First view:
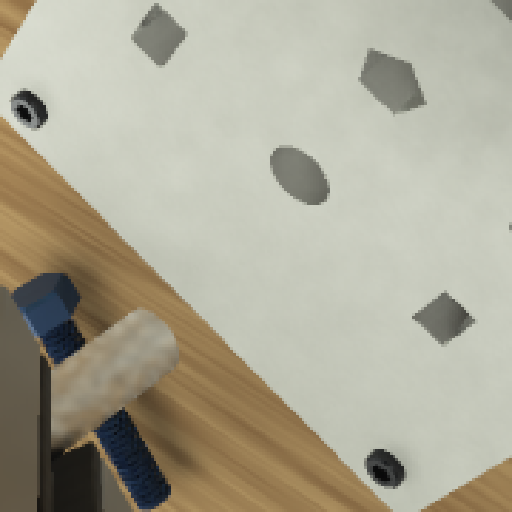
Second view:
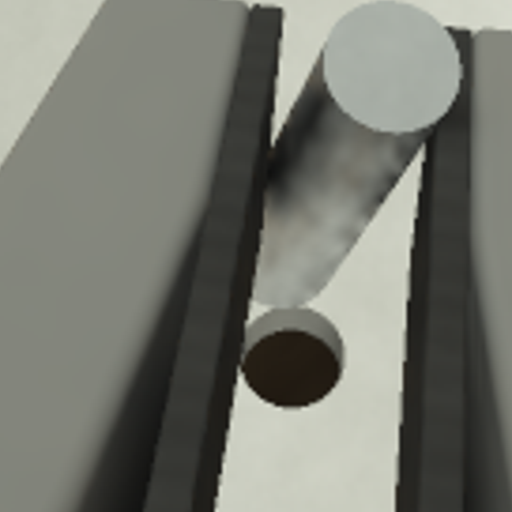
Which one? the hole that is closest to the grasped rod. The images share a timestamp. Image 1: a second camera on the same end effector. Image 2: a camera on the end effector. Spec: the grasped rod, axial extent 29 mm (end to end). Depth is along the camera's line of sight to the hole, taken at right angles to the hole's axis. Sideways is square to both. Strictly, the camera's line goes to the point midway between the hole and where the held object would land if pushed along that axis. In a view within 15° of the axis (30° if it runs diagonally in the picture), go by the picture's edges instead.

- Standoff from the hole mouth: 22.4 mm
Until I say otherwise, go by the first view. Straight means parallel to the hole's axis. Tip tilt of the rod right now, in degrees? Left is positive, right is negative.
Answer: -7.5°
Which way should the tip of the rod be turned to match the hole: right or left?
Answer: Left
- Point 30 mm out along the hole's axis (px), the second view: (302, 205)
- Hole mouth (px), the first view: (299, 175)
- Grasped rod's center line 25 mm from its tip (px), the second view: (374, 96)
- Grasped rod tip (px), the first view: (153, 340)
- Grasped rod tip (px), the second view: (280, 254)
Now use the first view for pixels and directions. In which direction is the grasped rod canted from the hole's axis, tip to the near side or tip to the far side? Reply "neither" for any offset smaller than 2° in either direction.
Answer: Far side
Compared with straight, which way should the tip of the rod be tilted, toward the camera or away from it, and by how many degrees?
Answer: Toward the camera, 4.2°
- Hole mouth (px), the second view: (292, 356)
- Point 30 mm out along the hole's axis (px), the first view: (87, 389)
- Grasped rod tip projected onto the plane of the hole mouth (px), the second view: (275, 360)
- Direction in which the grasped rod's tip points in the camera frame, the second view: [-0.20, 0.31, 0.93]
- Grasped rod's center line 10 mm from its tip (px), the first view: (68, 402)
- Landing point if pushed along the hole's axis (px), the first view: (306, 184)
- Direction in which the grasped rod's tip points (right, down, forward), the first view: [0.67, -0.39, 0.63]
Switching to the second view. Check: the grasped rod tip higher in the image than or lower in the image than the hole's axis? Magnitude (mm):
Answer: Lower, 0.3 mm
